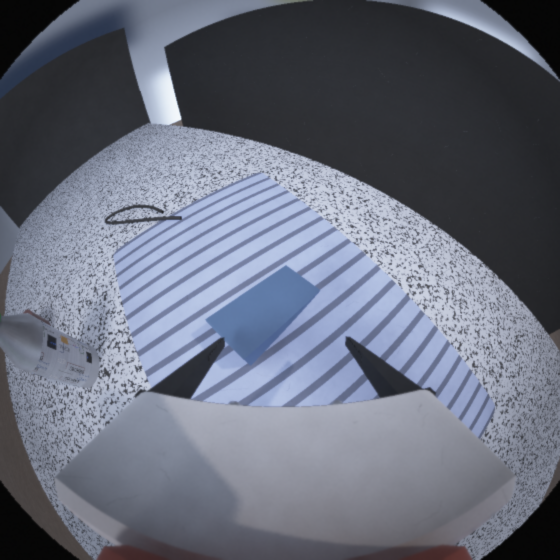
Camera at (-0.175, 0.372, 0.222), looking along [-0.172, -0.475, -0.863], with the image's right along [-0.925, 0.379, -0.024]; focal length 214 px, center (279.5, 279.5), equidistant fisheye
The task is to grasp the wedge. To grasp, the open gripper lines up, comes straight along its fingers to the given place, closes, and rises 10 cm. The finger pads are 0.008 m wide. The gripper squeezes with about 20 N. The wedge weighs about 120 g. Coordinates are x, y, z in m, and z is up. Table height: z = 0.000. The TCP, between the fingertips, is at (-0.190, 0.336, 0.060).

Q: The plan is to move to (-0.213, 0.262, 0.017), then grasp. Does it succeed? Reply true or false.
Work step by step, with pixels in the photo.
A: Open fingertips: (236, 283) and (321, 282)
Their height above the table: 0.017 m
Way in: clear.
The fingers overlap it by 0.007 m from their tips.
They meet a corner or a slope.
That's too steep for friction to hold.
Answer: false
